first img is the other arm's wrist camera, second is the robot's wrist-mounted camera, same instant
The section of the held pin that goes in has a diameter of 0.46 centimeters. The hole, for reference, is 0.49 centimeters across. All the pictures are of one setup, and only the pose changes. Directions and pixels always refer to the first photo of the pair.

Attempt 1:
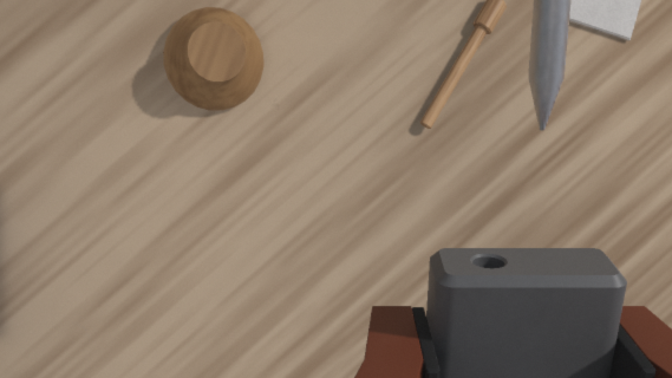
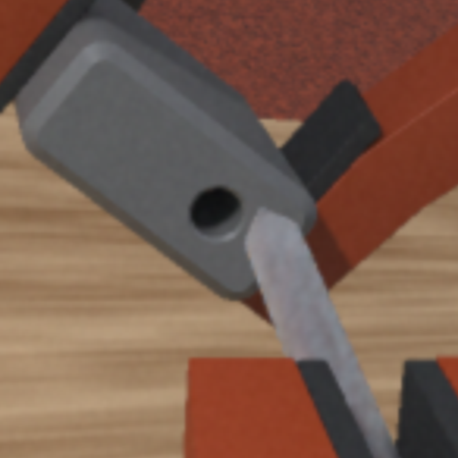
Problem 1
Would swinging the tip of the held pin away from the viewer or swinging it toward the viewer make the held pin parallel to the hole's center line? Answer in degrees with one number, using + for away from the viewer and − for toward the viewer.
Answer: +3

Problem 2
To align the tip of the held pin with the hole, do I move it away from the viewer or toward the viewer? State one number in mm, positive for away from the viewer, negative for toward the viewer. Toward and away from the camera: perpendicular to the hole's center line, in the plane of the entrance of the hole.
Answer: +4.4

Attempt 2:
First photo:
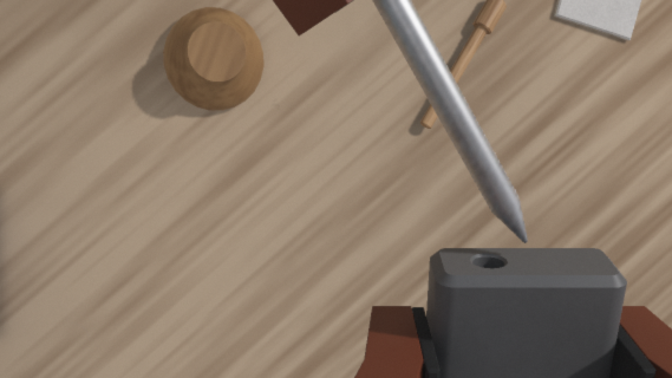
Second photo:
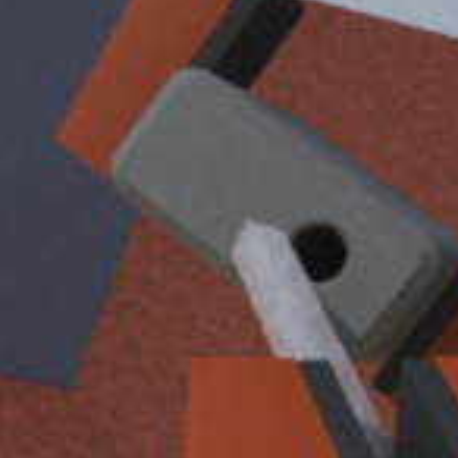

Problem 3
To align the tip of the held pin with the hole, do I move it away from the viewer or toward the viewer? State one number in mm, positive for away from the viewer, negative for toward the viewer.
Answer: -2.6

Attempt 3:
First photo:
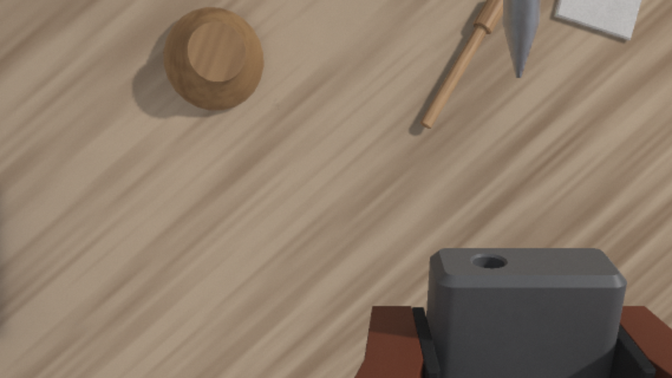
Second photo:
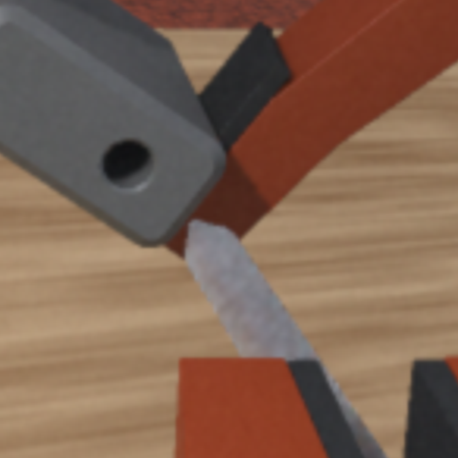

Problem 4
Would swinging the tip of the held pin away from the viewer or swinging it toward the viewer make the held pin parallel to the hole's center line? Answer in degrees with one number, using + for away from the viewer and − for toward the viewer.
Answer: -4

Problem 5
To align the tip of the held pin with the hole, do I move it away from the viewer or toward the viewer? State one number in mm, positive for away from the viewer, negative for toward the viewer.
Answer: +4.6

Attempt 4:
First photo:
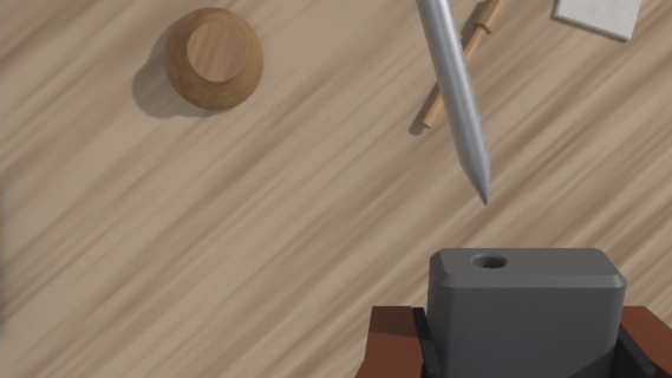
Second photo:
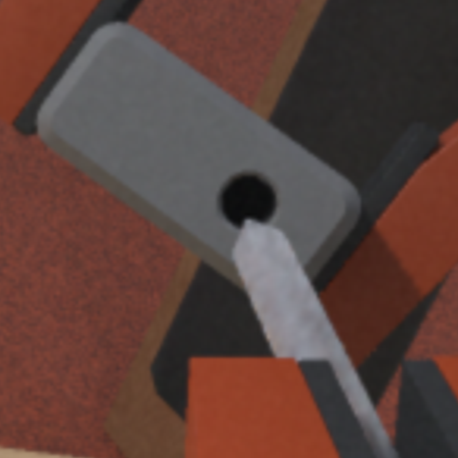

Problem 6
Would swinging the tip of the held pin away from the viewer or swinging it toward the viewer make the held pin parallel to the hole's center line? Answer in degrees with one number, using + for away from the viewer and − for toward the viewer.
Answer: +6

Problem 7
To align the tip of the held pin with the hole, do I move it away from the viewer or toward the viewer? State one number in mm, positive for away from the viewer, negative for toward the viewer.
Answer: -1.2

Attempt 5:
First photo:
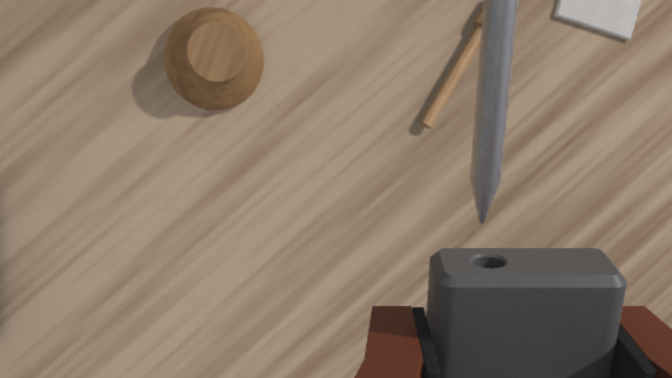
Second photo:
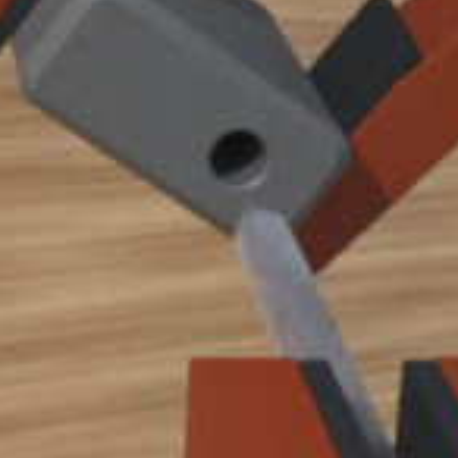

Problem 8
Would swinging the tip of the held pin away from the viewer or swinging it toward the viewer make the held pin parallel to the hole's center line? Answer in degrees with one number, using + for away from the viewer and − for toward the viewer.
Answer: 0

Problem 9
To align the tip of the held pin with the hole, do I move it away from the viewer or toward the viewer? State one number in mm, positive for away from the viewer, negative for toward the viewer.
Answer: -1.4
